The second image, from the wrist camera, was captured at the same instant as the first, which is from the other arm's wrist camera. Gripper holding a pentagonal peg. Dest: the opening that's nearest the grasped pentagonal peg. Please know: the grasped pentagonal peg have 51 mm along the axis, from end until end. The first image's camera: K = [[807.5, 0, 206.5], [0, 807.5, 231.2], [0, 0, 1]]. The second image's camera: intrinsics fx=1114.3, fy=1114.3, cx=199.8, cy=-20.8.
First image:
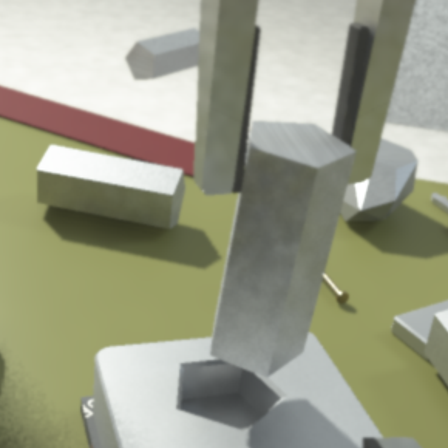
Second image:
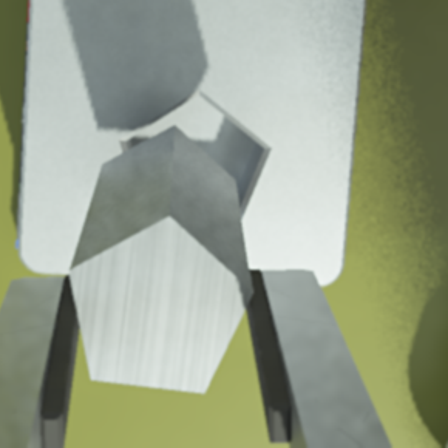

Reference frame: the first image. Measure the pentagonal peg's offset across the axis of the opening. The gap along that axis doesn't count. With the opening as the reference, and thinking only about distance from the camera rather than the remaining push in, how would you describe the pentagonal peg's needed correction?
Closer to the camera
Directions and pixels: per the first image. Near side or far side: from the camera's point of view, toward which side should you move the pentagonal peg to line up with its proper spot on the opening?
Near side
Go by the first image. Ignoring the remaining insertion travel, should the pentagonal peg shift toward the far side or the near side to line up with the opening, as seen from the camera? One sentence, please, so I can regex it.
It should shift toward the near side.
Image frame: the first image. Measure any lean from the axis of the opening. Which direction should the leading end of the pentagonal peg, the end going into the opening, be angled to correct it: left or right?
right
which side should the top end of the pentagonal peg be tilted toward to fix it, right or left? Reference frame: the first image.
left
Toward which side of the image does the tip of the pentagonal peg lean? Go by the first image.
Left
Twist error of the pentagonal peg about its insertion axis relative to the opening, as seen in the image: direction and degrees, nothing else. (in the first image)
clockwise 3.5°
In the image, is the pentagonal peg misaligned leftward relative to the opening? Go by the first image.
No
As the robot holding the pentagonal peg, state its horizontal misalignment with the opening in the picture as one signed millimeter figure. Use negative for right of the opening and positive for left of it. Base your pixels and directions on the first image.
-4.3 mm
